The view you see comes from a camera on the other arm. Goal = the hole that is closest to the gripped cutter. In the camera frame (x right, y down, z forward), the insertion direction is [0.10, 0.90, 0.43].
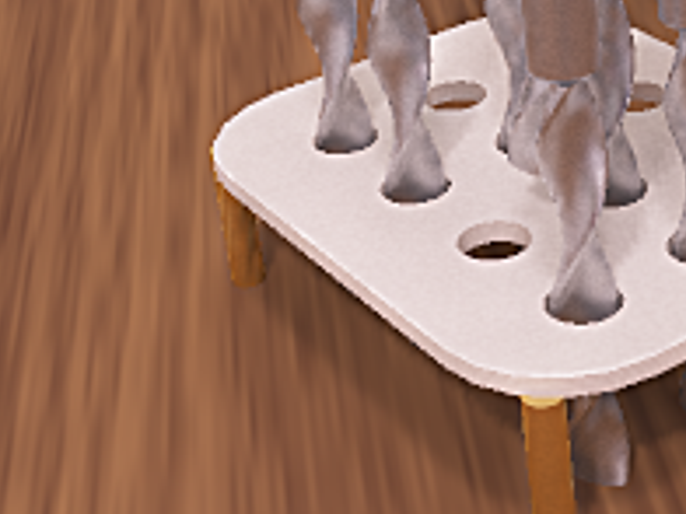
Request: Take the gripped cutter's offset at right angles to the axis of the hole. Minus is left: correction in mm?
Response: -6.2 mm
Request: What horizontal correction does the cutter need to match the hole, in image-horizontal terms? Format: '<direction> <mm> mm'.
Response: left 6.2 mm
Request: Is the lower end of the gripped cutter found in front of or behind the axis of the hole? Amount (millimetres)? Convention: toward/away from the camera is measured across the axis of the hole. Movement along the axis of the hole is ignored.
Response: 1.9 mm behind
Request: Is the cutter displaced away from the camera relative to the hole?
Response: Yes
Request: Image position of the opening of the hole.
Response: [494, 240]
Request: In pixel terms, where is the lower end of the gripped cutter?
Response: [538, 168]
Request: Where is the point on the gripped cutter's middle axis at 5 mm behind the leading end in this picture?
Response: [541, 133]
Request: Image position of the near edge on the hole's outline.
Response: [495, 260]
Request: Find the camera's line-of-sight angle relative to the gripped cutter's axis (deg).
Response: 60.8
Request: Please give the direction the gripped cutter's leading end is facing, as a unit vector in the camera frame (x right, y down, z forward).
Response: [-0.06, 0.90, 0.44]
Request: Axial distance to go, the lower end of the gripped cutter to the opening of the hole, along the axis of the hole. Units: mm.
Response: 8.5 mm
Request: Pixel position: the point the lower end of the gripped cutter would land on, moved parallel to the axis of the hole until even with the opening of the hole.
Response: [543, 228]
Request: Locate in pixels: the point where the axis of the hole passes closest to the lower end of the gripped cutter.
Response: [488, 180]
